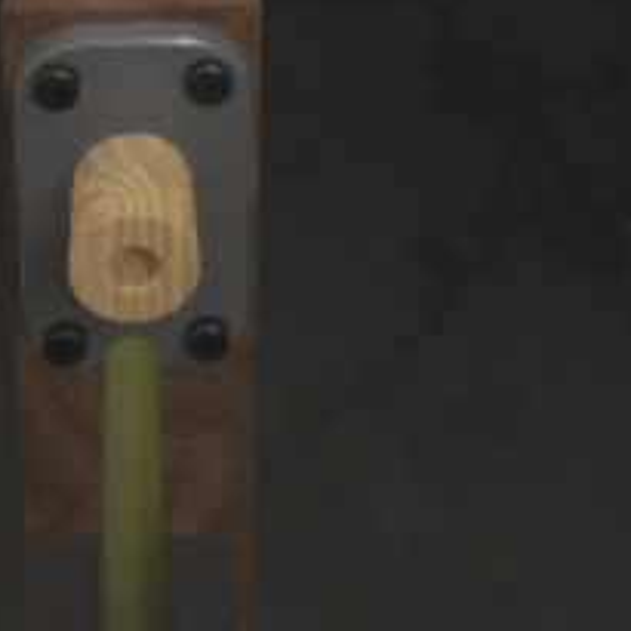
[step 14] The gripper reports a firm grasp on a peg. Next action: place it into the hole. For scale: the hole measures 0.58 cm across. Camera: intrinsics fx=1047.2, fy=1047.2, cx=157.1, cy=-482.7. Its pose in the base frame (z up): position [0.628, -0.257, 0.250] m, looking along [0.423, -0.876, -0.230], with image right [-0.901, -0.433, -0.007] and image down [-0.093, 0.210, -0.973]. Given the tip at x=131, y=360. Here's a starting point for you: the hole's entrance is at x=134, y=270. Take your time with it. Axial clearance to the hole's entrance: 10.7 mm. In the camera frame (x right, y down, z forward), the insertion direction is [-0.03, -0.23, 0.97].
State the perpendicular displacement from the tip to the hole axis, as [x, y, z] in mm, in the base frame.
[-0.4, -0.2, -0.6]
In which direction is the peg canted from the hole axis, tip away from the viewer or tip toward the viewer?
away
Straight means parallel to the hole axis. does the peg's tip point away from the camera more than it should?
yes
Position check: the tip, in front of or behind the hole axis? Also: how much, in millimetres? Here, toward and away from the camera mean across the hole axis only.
in front, 1 mm
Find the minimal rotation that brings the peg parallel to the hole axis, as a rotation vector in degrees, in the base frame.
[-6, -3, 0]
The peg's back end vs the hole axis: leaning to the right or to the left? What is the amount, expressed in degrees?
0 degrees
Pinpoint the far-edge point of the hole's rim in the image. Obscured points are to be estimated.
x=134, y=290
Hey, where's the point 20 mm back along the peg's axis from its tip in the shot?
x=133, y=572
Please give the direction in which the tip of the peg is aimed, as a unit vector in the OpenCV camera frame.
[-0.03, -0.12, 0.99]
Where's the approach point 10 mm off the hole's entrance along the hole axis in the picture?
x=135, y=357
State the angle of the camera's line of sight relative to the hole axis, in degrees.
49 degrees
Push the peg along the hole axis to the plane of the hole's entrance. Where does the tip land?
x=130, y=266
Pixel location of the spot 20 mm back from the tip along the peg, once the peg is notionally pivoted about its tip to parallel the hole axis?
x=133, y=594
